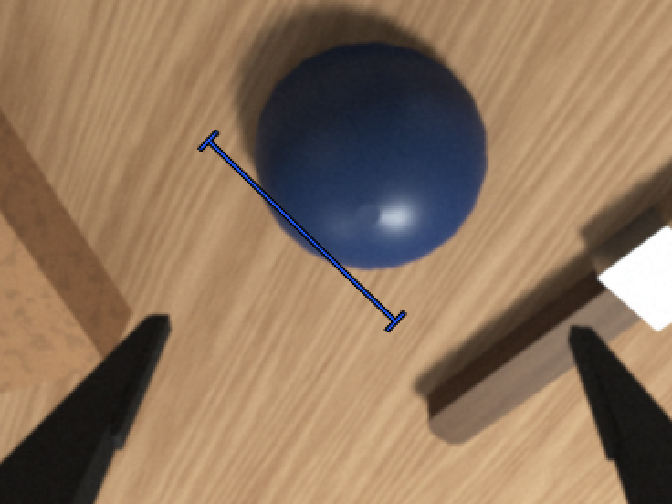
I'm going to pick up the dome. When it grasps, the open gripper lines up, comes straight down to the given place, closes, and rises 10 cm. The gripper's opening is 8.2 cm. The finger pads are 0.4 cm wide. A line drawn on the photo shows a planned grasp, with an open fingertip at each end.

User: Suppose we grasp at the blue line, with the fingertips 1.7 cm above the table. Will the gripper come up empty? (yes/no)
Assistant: yes
